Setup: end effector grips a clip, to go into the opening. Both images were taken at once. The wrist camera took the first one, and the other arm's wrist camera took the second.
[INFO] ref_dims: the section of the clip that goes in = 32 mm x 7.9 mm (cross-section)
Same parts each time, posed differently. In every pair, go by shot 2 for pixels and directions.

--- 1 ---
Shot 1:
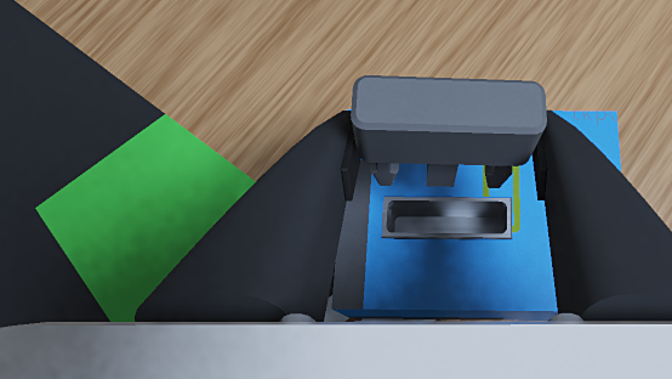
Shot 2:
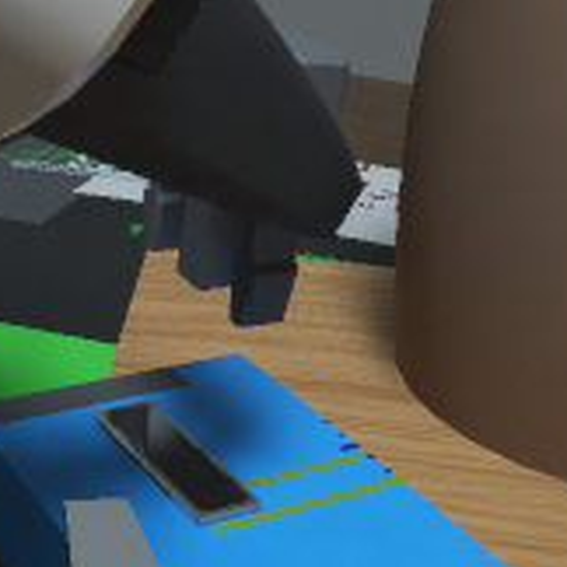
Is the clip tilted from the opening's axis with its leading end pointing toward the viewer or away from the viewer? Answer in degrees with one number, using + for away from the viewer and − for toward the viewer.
3
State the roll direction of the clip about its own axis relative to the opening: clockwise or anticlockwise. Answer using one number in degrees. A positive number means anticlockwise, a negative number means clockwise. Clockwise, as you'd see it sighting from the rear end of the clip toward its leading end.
1
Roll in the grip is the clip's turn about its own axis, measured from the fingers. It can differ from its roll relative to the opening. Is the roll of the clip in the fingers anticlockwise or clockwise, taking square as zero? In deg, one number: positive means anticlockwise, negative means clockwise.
0
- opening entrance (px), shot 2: [173, 453]

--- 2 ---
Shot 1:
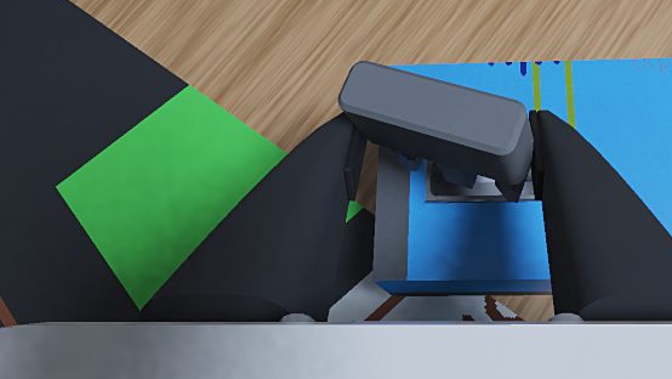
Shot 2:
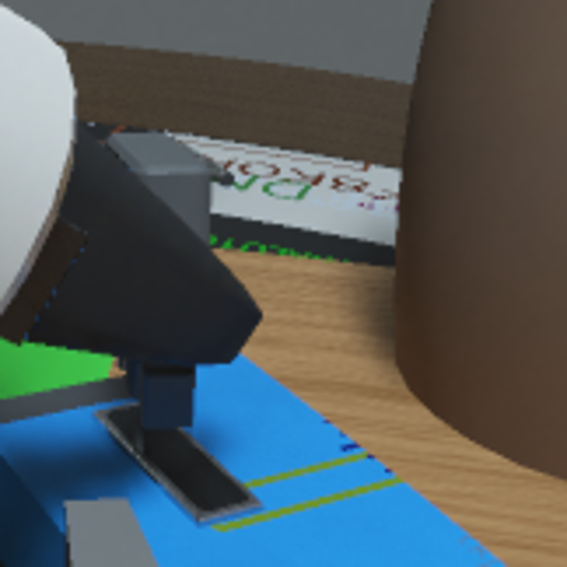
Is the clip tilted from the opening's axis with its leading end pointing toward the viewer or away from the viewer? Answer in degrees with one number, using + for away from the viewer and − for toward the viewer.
-6
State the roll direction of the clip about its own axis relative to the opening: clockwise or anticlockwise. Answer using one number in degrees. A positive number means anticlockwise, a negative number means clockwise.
-20
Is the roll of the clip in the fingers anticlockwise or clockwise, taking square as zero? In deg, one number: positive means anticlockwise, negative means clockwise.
-20
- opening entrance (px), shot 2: [173, 453]
